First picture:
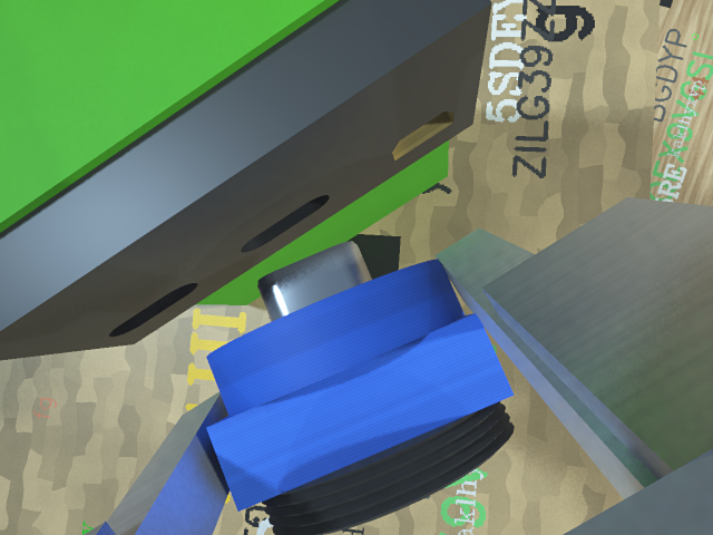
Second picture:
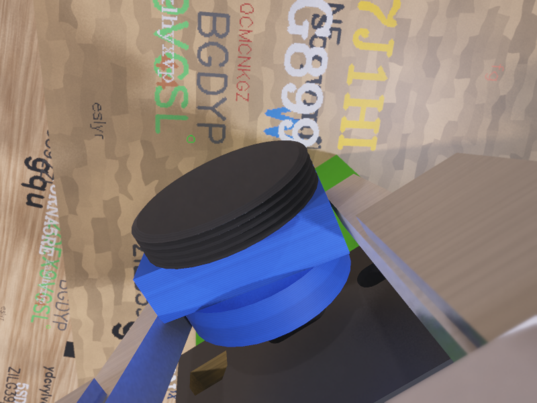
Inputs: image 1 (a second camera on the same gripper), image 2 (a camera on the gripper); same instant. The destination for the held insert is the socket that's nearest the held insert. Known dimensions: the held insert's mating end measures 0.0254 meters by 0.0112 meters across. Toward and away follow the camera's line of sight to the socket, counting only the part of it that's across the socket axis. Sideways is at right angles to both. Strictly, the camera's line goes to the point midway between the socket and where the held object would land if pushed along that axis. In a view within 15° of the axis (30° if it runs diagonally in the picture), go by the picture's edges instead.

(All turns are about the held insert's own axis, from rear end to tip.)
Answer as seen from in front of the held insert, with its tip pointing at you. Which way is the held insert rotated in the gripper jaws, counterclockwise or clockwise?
counterclockwise
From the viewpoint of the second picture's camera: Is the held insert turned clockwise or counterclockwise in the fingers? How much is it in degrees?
6° clockwise
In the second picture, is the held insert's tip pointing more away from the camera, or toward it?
away
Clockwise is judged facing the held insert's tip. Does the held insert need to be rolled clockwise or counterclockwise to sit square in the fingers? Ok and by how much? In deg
6° clockwise
